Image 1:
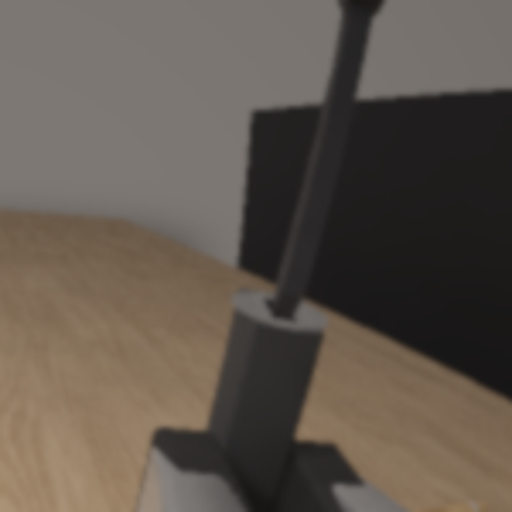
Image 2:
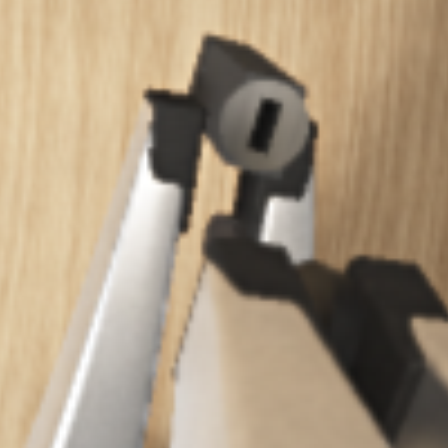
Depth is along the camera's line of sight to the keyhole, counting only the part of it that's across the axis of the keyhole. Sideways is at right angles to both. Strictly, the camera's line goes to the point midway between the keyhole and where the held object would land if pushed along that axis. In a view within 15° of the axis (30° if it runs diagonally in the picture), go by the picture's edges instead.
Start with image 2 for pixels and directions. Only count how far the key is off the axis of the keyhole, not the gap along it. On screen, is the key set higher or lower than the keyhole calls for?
lower
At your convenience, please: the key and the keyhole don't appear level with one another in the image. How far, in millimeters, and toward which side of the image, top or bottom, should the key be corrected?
Toward the top, 13 mm
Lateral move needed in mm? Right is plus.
7 mm
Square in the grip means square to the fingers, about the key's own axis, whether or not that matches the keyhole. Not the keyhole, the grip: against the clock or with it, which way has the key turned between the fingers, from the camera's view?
with
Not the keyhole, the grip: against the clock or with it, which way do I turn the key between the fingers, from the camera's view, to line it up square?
against
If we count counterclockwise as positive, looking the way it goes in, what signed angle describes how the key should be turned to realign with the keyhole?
9°
